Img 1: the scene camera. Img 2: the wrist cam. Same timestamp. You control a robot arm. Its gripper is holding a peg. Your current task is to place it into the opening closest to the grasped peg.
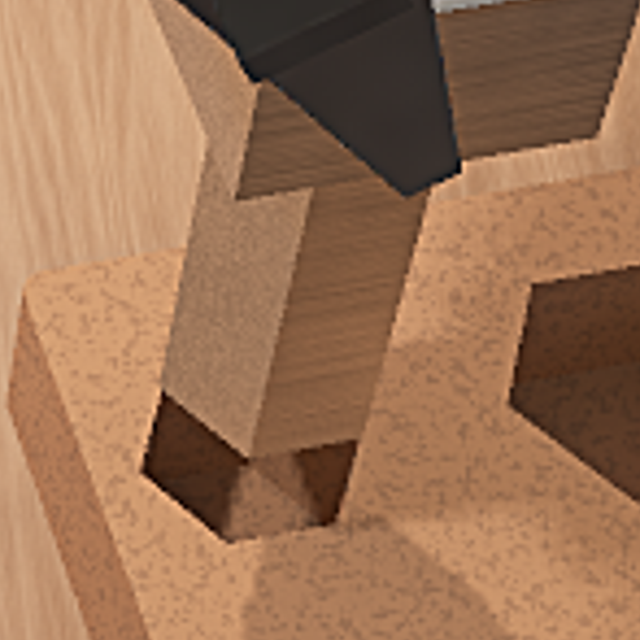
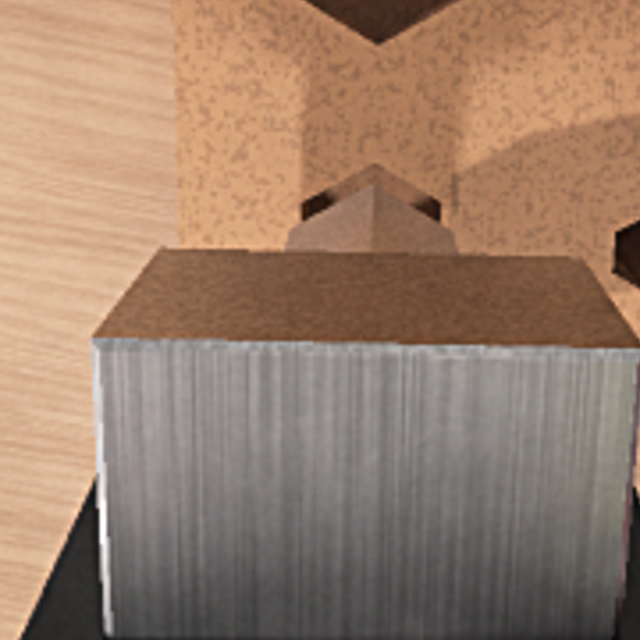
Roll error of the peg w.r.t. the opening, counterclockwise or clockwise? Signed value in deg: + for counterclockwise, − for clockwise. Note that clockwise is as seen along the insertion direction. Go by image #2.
0
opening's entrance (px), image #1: (250, 451)
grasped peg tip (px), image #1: (271, 366)
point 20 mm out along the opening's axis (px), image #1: (268, 378)
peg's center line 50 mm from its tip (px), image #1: (320, 163)
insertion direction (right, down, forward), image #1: [0.01, 0.62, 0.78]
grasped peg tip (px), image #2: (371, 274)
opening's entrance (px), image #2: (373, 246)
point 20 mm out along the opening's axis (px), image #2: (372, 271)
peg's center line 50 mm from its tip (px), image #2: (369, 364)
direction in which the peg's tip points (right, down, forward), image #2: [-0.01, -0.26, 0.97]
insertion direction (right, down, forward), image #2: [-0.01, -0.25, 0.97]
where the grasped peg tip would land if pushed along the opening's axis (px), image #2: (372, 246)
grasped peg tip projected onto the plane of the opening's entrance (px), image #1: (251, 450)
